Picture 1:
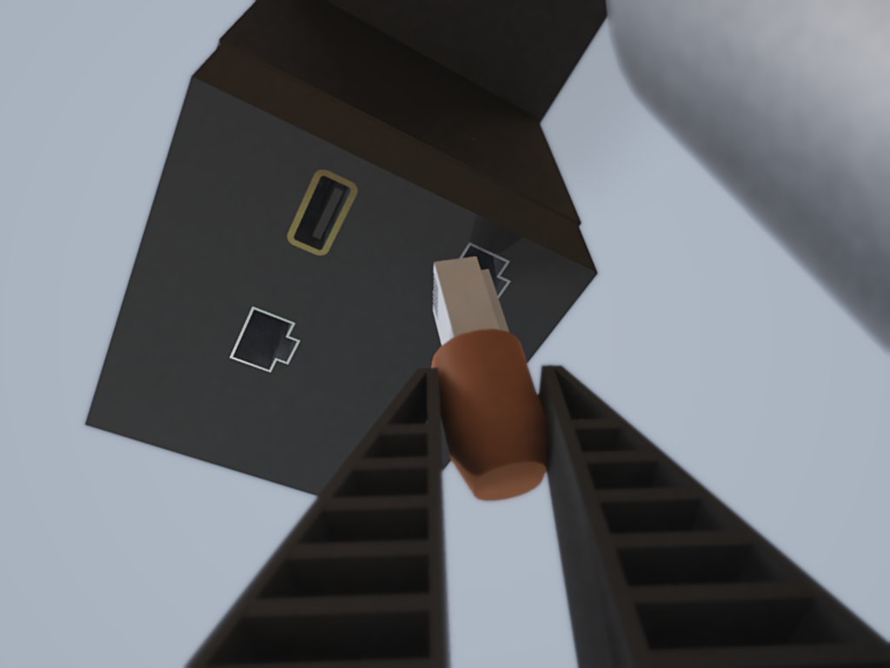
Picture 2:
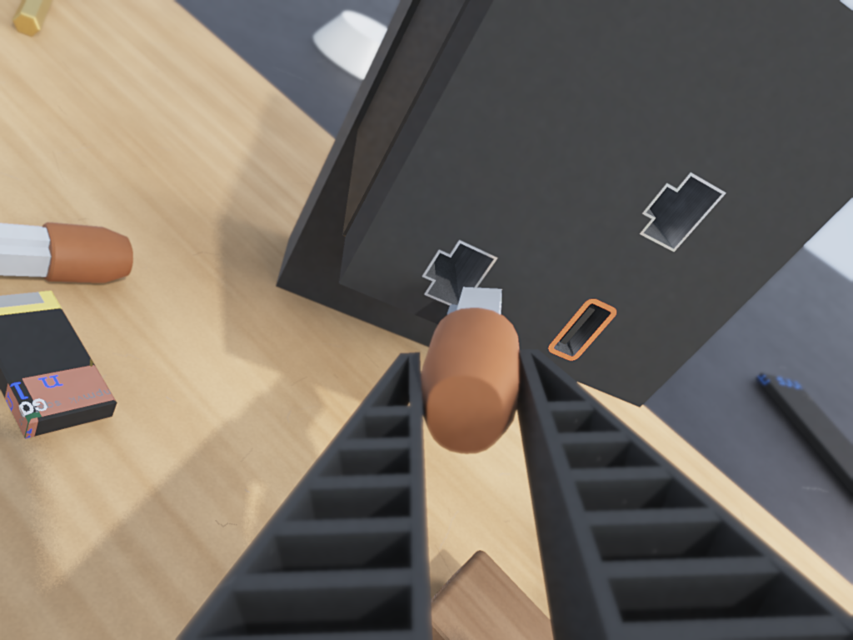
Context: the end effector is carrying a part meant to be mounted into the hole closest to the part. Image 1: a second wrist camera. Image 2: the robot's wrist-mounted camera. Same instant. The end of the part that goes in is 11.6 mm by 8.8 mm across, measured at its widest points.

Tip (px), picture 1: [453, 283]
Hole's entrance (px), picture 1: [470, 280]
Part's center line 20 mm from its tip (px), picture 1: [483, 388]
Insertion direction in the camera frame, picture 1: [-0.03, -0.60, 0.80]
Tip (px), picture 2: [481, 319]
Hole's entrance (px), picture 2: [460, 276]
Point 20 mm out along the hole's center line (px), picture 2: [469, 346]
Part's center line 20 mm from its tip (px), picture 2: [472, 367]
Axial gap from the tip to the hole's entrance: 7.3 mm
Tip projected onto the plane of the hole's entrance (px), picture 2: [477, 295]
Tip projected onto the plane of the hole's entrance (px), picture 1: [451, 259]
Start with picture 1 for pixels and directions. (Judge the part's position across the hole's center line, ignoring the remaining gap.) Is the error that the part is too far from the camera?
No
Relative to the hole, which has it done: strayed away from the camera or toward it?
toward
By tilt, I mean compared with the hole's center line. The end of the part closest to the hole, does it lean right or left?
It leans left.
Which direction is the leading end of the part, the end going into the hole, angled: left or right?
left
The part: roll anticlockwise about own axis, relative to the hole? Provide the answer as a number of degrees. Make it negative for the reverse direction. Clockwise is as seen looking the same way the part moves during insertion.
29
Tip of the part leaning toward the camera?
Yes
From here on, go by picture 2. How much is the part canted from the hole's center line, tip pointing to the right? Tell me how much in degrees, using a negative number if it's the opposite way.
7
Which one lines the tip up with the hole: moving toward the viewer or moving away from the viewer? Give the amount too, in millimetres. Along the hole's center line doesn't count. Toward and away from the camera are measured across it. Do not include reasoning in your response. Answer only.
4.7 mm toward
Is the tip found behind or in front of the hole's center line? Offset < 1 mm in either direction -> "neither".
Behind
